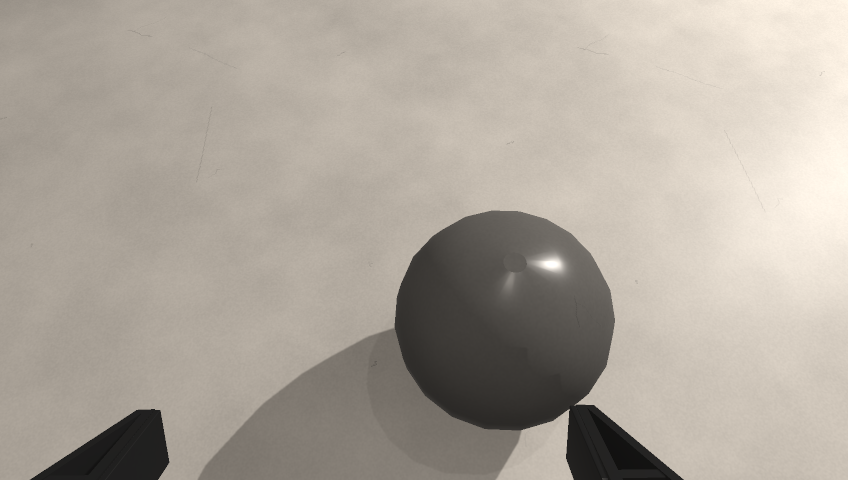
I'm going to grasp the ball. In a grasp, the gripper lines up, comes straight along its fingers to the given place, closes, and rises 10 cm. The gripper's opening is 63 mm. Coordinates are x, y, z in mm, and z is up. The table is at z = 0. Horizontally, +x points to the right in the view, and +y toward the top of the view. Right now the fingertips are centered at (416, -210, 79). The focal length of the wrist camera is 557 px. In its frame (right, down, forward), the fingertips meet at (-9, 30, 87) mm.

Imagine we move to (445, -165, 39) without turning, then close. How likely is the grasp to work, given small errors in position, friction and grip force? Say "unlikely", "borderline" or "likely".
likely

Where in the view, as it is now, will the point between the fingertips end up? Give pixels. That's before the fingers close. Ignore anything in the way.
(505, 297)

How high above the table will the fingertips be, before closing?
39 mm

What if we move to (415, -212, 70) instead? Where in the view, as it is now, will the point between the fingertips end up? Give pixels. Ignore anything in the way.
(365, 458)

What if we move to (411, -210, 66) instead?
(348, 453)

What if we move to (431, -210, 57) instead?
(457, 463)

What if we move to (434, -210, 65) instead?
(480, 453)
